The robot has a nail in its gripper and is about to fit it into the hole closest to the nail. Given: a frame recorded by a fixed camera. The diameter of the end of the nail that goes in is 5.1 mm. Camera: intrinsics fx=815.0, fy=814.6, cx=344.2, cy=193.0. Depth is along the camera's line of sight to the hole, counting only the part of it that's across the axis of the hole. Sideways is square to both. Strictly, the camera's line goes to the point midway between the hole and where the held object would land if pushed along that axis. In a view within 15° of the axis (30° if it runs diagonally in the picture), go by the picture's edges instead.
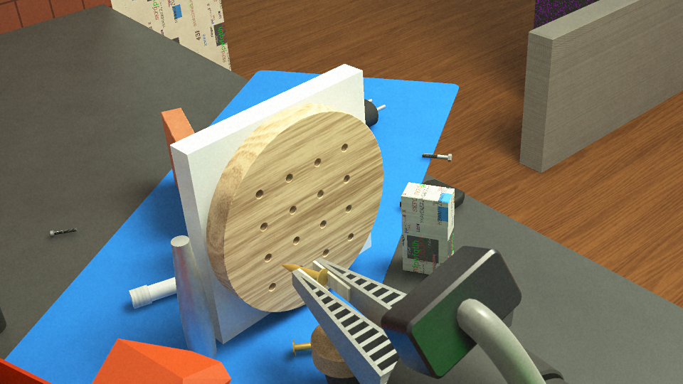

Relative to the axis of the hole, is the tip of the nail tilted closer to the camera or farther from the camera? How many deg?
Closer, 2.1°
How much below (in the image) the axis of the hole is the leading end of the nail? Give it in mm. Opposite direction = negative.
-0.7
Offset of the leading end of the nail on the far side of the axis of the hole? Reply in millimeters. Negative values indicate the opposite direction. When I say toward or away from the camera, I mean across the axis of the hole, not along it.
0.7
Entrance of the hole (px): (268, 257)
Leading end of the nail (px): (282, 265)
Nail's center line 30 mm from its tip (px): (319, 276)
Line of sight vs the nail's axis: 53.6°
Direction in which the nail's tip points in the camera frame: [-0.81, -0.19, 0.55]
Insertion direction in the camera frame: [-0.70, -0.35, 0.62]
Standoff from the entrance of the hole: 12.6 mm
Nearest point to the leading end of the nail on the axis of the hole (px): (280, 265)
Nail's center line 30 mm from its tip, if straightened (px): (313, 284)
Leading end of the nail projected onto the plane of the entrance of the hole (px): (269, 257)
